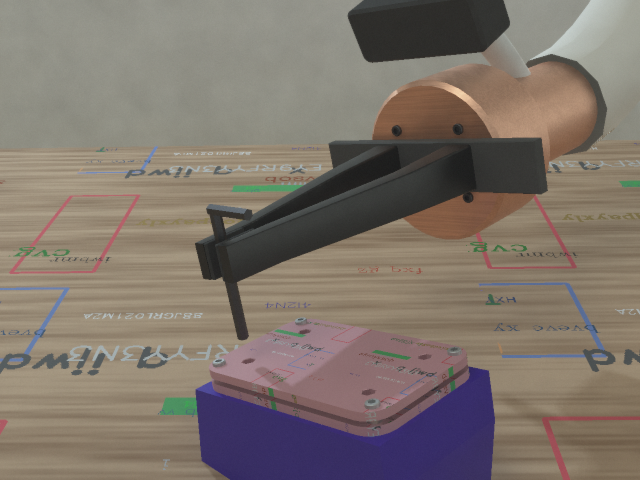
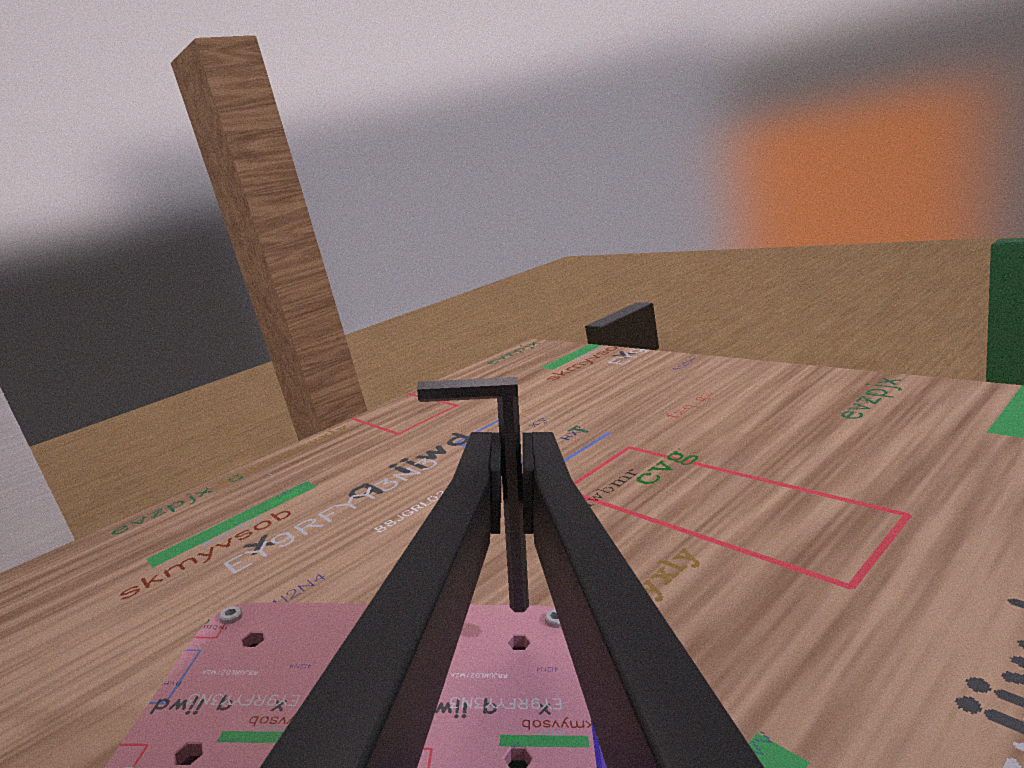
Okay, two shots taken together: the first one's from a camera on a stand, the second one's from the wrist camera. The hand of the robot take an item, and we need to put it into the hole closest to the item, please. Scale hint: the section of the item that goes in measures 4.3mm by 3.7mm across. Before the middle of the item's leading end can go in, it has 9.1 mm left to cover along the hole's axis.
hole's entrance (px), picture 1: (248, 360)
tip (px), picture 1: (243, 338)
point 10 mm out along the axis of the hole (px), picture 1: (243, 335)
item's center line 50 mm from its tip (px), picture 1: (214, 210)
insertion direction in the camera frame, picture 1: [0.16, 0.95, 0.26]
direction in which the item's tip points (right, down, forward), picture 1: [0.17, 0.93, 0.34]
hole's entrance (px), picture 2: (519, 642)
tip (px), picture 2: (519, 608)
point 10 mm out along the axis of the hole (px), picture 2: (519, 604)
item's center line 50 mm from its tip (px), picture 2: (507, 389)
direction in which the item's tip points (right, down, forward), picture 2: [0.05, 0.96, 0.26]
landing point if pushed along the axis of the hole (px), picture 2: (519, 641)
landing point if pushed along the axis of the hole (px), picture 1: (248, 360)

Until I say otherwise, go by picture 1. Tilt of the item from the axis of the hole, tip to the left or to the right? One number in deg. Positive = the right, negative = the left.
1

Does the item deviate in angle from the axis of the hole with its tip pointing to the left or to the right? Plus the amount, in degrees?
right, 1 degree

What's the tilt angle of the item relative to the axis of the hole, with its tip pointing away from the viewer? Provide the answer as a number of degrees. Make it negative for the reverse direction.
5

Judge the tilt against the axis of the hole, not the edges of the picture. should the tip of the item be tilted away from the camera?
no

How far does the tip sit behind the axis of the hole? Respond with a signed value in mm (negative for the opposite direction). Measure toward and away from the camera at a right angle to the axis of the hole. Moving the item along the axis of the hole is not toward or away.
0.0

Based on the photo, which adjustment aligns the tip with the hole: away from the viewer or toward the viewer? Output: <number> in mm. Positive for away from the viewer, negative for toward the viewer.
0.0

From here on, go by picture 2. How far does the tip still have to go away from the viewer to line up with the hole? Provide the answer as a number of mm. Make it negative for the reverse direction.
-0.1
